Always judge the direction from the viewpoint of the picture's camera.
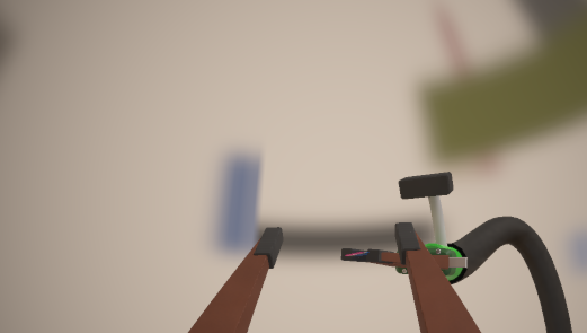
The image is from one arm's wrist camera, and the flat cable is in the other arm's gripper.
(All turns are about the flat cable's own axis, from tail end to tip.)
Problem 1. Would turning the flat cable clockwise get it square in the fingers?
yes

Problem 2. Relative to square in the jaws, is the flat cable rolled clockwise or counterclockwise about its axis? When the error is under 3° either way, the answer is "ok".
counterclockwise
